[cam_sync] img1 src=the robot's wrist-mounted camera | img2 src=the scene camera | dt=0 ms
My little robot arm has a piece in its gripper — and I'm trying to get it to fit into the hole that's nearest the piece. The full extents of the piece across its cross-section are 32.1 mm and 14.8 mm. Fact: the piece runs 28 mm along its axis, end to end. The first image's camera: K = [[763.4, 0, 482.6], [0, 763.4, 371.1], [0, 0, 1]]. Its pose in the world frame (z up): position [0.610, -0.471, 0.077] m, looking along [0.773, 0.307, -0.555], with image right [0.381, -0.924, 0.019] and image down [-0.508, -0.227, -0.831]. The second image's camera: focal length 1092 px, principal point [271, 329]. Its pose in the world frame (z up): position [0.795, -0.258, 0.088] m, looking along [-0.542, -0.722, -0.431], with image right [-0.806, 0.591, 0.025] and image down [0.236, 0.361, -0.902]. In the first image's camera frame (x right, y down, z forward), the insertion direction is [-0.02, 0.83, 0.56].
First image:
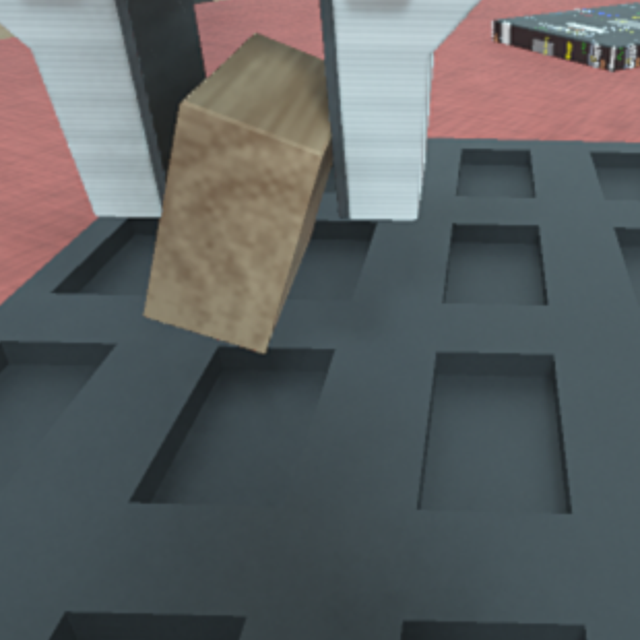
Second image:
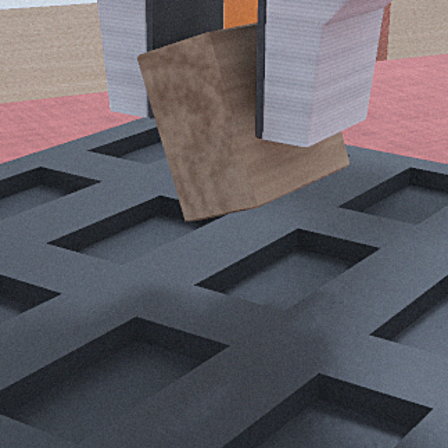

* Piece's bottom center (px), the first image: [237, 274]
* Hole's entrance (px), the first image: [246, 415]
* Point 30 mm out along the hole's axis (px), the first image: [208, 216]
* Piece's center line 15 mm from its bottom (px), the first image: [260, 179]
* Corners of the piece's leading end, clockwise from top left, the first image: [215, 209], [308, 241], [264, 355], [143, 318]
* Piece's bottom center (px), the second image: [271, 193]
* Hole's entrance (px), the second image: [291, 265]
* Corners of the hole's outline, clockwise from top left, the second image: [193, 285], [298, 228], [381, 248], [284, 310]
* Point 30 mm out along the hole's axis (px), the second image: [297, 107]
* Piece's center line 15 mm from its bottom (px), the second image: [248, 108]
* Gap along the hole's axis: 17 mm
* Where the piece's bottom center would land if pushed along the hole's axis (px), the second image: [269, 284]
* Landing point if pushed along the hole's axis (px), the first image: [255, 375]
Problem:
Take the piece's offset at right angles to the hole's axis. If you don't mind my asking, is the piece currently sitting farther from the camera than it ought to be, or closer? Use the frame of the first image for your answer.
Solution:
farther
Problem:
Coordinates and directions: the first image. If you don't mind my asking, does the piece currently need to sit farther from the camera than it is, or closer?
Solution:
closer
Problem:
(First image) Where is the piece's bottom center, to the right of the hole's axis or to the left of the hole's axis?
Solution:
Right
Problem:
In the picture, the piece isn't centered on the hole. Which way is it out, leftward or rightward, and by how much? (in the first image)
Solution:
Rightward, 2 mm
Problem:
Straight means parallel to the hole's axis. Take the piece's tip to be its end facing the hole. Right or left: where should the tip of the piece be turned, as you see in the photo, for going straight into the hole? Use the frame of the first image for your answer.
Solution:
right
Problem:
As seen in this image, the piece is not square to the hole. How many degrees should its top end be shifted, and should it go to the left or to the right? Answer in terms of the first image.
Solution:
19 degrees, to the left
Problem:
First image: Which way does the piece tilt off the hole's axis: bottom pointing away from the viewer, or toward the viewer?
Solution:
Away
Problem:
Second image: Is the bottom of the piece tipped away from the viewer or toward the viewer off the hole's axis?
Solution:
Toward
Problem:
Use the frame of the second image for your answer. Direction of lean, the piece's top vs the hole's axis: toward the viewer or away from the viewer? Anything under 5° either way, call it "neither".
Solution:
Away
